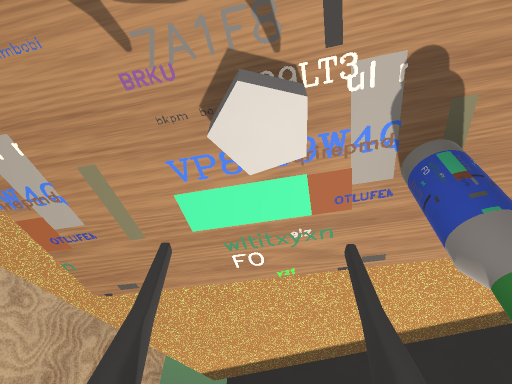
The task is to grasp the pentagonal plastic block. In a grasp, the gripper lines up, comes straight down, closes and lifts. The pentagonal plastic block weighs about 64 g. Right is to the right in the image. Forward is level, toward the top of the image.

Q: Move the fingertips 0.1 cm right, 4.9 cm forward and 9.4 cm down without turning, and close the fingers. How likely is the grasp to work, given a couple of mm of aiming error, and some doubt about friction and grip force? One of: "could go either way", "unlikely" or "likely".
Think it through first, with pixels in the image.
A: Open fingertips: (192, 76) and (328, 76)
Their height above the table: 1.3 cm
Way in: clear.
The fingers overlap it by 0.8 cm from their tips.
They only catch its edge, so the first finger pushes it aside.
Answer: unlikely

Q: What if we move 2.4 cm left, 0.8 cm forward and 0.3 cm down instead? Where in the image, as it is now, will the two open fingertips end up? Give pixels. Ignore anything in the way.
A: (119, 231) and (296, 232)

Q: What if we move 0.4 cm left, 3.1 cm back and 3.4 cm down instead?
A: (185, 236) and (317, 237)
